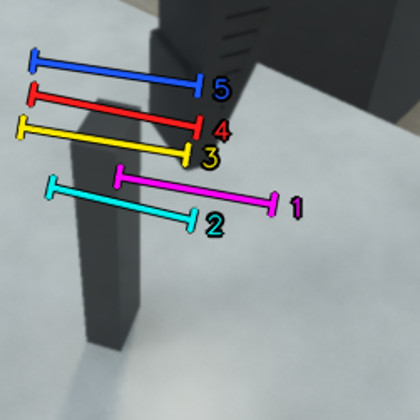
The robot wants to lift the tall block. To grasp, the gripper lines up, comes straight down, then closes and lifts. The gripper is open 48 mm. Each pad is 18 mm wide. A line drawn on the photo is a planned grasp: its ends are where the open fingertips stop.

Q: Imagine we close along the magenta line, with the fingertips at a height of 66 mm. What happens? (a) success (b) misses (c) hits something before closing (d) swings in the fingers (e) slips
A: c
